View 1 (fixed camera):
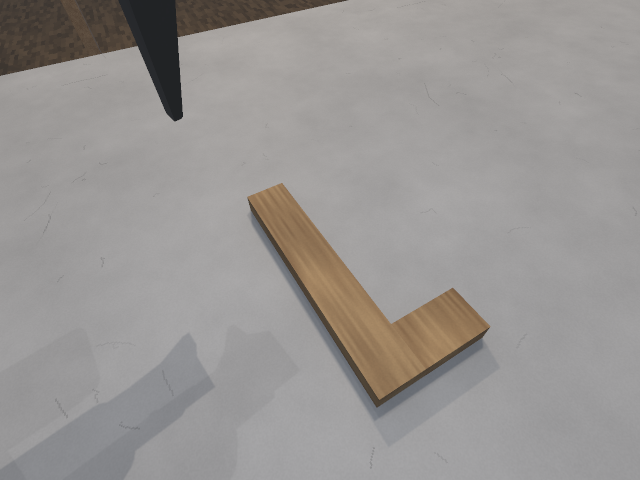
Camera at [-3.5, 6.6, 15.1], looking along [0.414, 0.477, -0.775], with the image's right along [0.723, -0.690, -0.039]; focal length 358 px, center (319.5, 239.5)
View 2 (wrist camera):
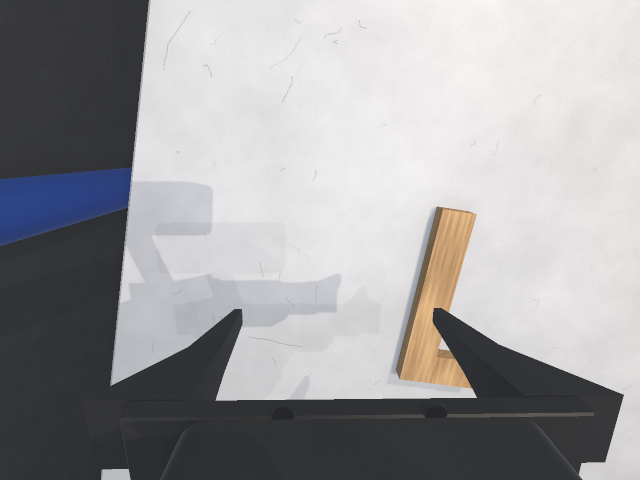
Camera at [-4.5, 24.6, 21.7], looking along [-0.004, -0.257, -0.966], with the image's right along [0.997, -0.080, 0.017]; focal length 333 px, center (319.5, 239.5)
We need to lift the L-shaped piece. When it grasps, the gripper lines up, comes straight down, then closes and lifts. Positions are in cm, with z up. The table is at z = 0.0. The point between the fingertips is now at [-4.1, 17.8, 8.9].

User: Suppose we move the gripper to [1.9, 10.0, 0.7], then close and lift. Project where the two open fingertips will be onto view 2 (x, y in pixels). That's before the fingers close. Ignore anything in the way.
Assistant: [364, 352] and [476, 351]

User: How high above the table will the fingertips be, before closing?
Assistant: 0.7 cm

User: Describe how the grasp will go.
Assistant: It's held firmly, and lifts cleanly.

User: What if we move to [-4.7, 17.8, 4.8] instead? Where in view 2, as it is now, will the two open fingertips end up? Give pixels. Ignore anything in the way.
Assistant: [246, 280] and [395, 280]

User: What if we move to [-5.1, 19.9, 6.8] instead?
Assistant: [223, 256] and [395, 256]

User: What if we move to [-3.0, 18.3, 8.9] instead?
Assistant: [265, 302] and [457, 301]

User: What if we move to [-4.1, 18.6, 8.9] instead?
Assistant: [239, 299] and [433, 298]
